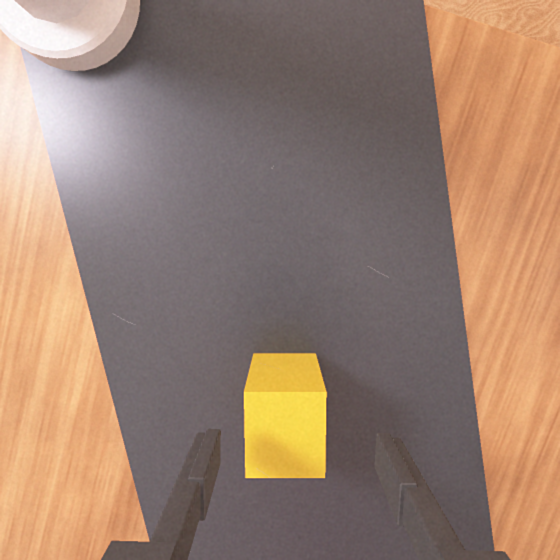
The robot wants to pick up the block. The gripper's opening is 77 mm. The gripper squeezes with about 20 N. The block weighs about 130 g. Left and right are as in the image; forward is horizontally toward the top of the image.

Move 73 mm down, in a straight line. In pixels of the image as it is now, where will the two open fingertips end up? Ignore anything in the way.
(238, 384) and (348, 387)

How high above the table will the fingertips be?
11 mm

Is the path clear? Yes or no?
Yes

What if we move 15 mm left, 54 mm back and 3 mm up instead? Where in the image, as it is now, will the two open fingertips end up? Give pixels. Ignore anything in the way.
(193, 548) and (344, 553)

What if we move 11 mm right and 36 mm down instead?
(249, 411) and (377, 414)

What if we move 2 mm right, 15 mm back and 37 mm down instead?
(235, 432) and (362, 436)

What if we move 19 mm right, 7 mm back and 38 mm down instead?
(262, 420) and (389, 423)
